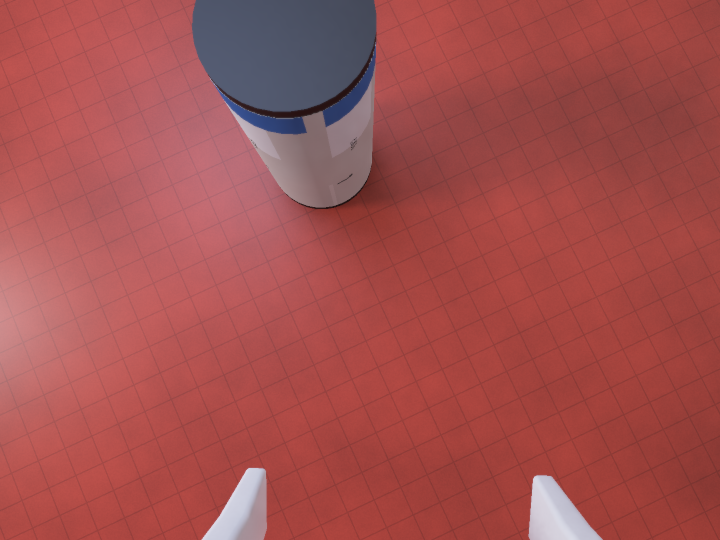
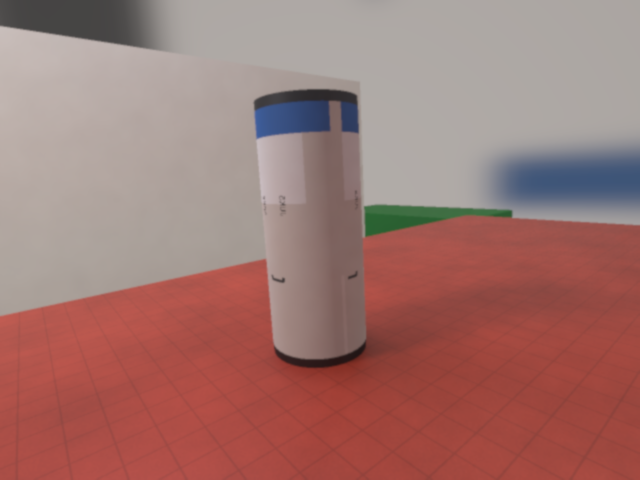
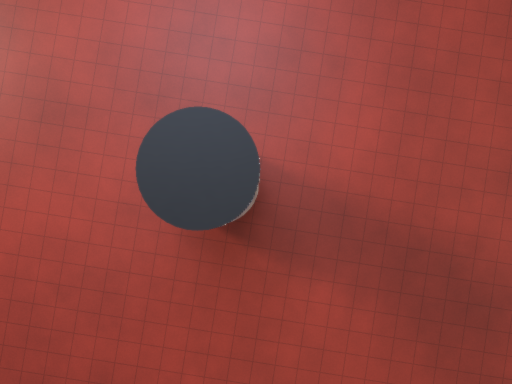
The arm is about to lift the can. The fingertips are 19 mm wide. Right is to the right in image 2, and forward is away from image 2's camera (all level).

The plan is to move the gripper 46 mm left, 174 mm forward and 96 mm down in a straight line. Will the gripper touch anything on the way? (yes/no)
yes
